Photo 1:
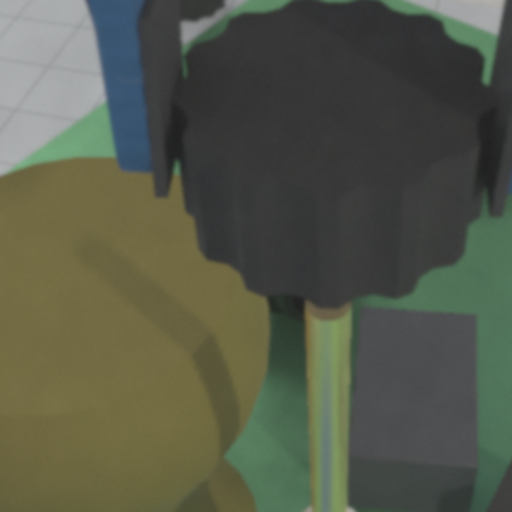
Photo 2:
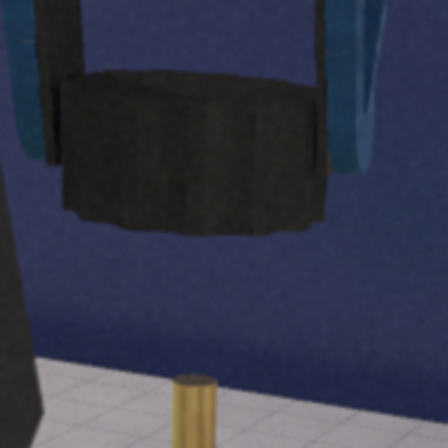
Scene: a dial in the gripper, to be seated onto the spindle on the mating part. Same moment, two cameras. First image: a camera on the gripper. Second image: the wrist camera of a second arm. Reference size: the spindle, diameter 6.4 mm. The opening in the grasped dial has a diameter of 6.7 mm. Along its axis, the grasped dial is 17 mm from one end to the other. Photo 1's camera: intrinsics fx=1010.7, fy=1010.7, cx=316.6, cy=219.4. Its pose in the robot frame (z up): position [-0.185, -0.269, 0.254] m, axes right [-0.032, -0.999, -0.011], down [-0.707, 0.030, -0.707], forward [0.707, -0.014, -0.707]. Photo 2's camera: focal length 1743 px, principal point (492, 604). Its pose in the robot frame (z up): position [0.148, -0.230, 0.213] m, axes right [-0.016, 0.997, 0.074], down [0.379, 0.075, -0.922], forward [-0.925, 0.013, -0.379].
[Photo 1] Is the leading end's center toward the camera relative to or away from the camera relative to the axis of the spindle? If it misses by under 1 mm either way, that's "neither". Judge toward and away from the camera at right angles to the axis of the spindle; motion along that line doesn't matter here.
Toward
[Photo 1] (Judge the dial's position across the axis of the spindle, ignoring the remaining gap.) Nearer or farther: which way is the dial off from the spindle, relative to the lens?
Nearer
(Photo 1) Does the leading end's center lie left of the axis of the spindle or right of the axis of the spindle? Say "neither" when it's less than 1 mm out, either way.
neither
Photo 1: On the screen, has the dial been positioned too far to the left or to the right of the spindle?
It has been positioned too far to the right.
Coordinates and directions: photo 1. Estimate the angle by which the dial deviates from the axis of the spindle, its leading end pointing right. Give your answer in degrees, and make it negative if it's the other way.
0.0
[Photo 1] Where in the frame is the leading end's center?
(332, 196)
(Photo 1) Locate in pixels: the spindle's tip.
(328, 303)
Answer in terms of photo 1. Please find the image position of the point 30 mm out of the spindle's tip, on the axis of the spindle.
(327, 140)
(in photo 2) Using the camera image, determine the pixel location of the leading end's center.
(195, 211)
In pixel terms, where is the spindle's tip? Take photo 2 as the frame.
(194, 380)
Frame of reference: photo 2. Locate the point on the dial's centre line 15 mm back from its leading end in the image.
(196, 99)
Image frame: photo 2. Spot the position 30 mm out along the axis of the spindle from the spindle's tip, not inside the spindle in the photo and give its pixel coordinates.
(196, 166)
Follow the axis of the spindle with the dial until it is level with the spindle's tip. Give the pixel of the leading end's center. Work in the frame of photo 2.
(194, 375)
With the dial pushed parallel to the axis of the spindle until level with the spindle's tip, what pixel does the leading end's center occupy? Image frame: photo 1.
(332, 318)
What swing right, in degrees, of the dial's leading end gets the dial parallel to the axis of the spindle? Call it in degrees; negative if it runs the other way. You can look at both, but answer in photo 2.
-0.1
